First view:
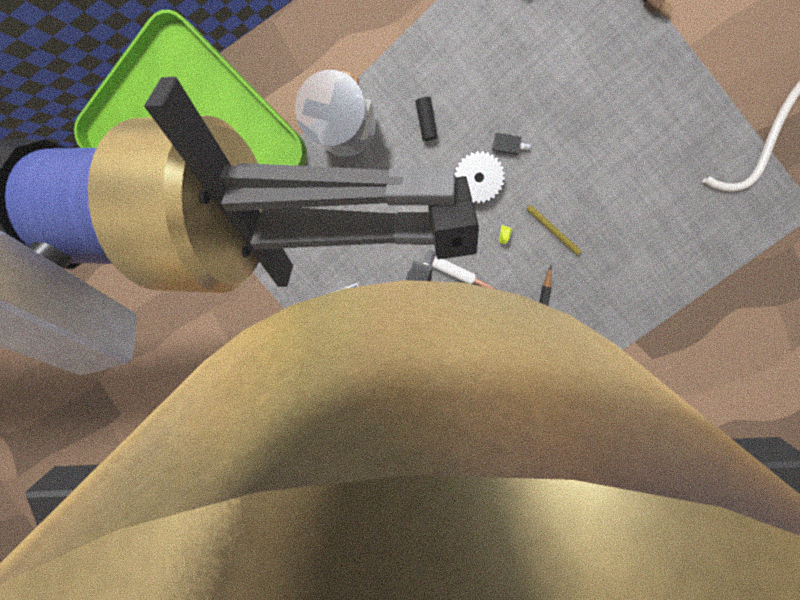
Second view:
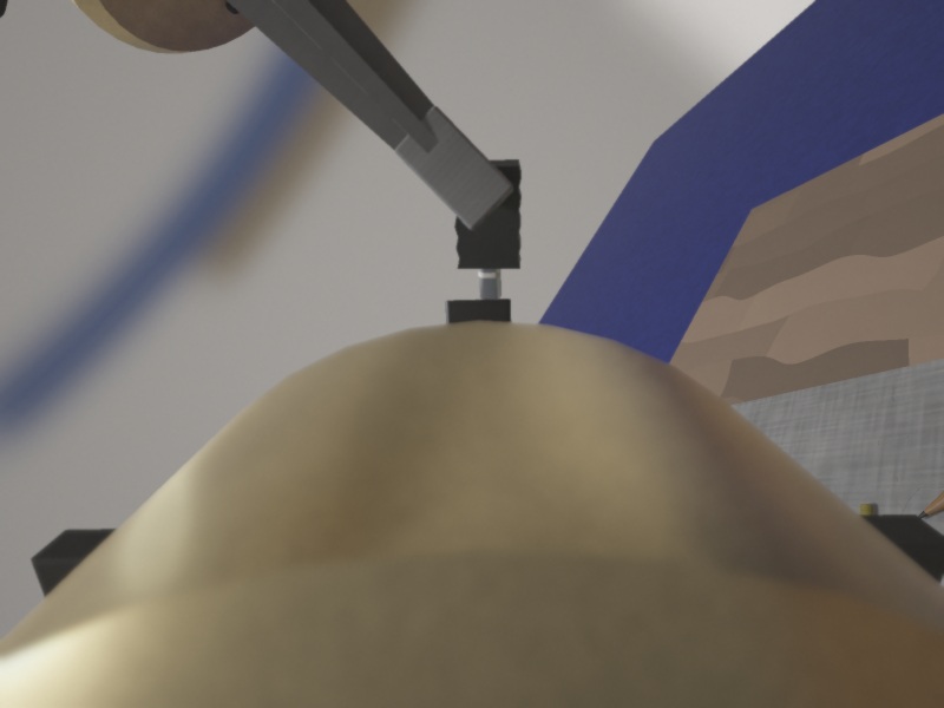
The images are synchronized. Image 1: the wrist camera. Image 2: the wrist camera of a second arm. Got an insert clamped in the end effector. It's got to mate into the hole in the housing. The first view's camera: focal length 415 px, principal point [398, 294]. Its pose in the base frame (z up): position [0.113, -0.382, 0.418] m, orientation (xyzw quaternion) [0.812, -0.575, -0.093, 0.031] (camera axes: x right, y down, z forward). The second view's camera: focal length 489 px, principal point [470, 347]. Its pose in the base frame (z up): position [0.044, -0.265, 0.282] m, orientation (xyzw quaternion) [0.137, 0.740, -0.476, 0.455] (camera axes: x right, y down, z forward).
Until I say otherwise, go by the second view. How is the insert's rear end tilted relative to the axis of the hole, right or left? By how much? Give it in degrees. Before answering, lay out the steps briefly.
Tip at [490, 296]
20 mm back along its center line: [488, 222]
If it were straight, that would be at [488, 218]
The difference has a component of 0.9 px left
At about 4.02 px/mm, that's 0.9 / 4.02 = 0.2 mm
Its rear end leans asin(0.2 / 20) = 1° that way, so its tip points right
Answer: 1 degree left
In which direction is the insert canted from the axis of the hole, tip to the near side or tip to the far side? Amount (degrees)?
27 degrees to the far side
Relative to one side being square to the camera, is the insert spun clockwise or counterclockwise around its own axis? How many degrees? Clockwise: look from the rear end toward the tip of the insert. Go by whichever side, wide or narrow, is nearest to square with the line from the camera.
4 degrees clockwise
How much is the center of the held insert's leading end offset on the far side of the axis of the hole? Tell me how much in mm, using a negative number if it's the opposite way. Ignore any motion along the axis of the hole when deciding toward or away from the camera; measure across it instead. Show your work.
The second view: tip at [490, 296], hole at [478, 299]
The first view: tip at [431, 254], hole at [456, 243]
Let g be the gap along the axis, d the offset away from the second view's camera, and s the offset to the right in the second view
s ≈ 3.4 mm
In the second view it looks 0.7 mm out along the axis: 1.0 g + 0.01 d = 0.7
In the first view it looks -9.6 mm across the axis (right is positive): 0.99 d - 0.13 s = -9.6
Solving: g = 0.8 mm, d = -9.3 mm
Answer: -9.3
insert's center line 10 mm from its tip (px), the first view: [422, 276]
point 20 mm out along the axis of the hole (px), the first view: [466, 291]
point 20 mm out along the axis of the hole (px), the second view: [476, 227]
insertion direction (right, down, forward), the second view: [0.03, 0.99, 0.11]
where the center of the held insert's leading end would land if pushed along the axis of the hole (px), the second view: [490, 299]
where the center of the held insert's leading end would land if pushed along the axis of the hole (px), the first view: [431, 252]
